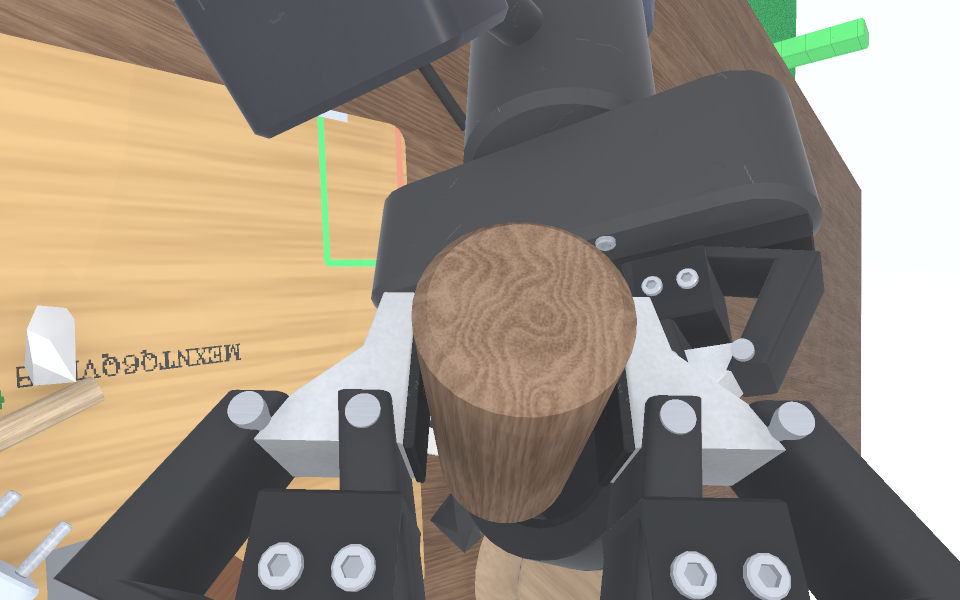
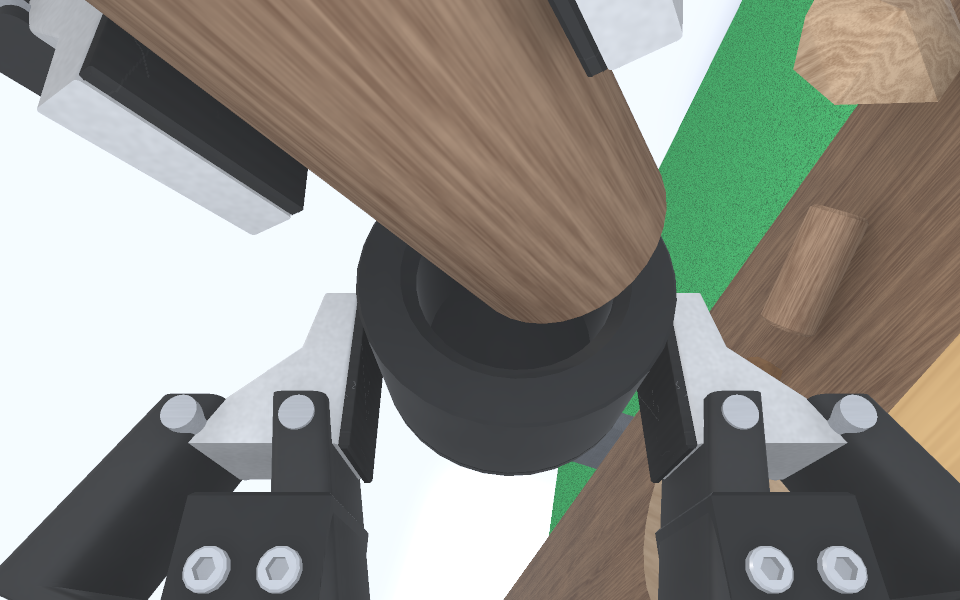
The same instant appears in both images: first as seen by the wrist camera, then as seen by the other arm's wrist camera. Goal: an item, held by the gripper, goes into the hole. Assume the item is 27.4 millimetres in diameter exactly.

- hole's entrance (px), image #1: (541, 451)
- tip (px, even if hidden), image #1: (504, 457)
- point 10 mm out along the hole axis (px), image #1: (521, 439)
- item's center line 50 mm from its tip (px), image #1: (517, 355)
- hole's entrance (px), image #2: (515, 270)
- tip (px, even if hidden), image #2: (563, 230)
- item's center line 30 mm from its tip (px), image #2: (432, 72)
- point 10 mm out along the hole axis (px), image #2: (519, 226)
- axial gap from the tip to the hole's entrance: 0.0060 m
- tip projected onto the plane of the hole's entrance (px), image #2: (557, 256)
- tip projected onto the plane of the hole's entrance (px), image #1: (517, 463)
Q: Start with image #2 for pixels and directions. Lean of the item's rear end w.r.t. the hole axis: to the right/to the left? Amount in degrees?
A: left, 29°
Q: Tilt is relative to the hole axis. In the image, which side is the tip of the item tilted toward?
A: Right
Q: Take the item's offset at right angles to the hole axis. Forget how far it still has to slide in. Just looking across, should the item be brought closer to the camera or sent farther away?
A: closer
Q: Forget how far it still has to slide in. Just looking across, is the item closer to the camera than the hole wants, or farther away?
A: farther away
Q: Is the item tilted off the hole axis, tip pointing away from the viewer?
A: yes
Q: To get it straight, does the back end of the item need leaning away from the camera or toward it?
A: Away from the camera
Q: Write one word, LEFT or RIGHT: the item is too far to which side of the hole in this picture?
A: RIGHT
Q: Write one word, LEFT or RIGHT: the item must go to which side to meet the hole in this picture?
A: LEFT
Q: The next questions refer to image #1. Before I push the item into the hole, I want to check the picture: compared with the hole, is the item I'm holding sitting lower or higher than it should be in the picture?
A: lower
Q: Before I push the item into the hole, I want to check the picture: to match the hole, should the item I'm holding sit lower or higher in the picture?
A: higher
